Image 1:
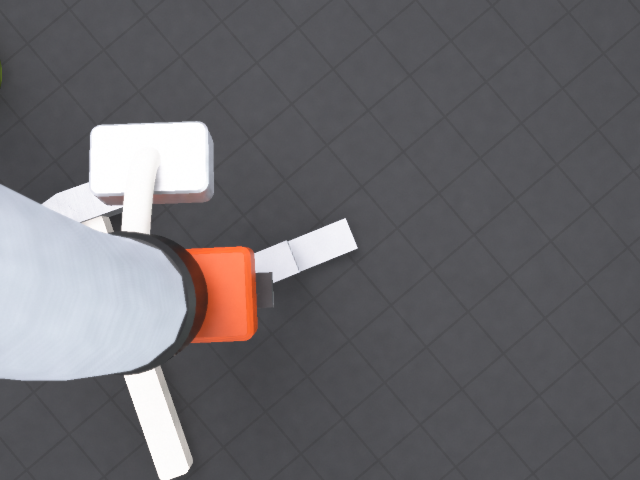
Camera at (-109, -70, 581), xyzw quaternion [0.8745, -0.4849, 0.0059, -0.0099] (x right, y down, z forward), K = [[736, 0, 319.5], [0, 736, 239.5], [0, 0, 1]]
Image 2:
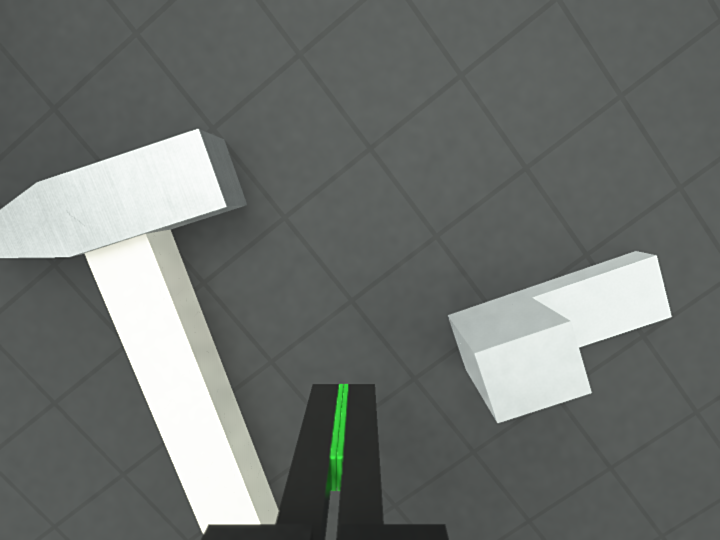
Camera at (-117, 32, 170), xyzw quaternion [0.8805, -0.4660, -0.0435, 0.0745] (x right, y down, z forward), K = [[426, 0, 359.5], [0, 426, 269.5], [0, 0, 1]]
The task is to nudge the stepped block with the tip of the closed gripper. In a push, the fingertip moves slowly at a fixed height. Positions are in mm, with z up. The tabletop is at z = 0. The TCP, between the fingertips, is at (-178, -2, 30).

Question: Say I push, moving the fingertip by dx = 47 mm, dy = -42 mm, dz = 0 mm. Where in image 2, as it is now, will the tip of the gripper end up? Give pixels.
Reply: (522, 355)

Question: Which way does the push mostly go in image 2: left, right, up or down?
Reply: right

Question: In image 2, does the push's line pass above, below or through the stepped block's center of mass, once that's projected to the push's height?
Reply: Through it

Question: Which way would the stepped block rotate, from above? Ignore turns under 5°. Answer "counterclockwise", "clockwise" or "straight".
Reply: straight
